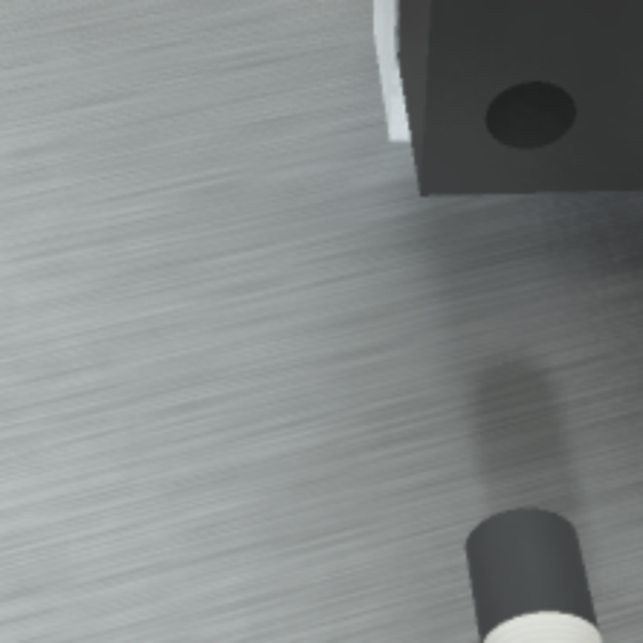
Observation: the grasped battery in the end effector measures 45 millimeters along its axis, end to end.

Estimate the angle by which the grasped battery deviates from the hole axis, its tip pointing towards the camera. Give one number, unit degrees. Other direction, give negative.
0
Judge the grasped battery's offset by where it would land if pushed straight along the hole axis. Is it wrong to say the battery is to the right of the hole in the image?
Yes
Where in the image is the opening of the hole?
(530, 115)
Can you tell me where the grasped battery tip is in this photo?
(520, 539)
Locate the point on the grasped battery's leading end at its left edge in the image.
(467, 548)
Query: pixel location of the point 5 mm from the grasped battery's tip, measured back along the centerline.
(530, 591)
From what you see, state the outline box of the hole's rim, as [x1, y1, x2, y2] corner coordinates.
[485, 81, 576, 148]
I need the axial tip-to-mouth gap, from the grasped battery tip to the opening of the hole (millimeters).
55.3 mm
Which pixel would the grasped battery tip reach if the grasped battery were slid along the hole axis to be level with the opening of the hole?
(440, 119)
